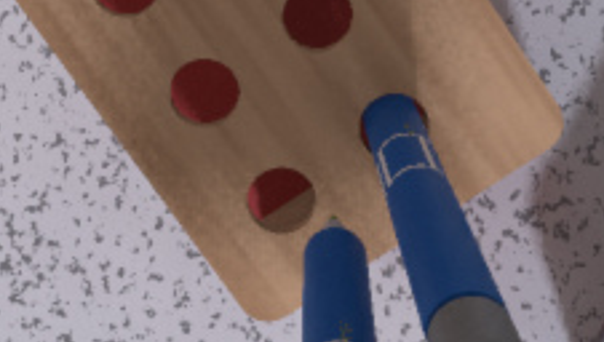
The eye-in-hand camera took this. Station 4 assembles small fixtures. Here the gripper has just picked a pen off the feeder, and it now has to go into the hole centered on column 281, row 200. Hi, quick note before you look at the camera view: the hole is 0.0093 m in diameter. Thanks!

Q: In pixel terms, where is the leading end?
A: (333, 218)

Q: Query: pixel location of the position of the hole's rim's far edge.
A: (284, 233)

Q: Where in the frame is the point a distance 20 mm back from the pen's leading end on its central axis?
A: (336, 280)

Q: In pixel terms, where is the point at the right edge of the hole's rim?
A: (316, 197)

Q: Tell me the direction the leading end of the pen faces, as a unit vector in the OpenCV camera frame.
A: [0.05, -0.19, 0.98]

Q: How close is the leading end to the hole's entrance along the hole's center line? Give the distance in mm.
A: 9.2 mm

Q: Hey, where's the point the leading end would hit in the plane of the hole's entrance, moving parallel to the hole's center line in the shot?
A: (329, 194)

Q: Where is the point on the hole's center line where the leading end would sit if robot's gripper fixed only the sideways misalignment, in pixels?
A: (282, 225)

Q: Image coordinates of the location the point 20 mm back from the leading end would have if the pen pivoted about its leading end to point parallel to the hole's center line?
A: (343, 280)

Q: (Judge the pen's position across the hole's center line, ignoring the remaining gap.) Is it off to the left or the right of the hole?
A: right

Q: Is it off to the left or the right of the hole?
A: right
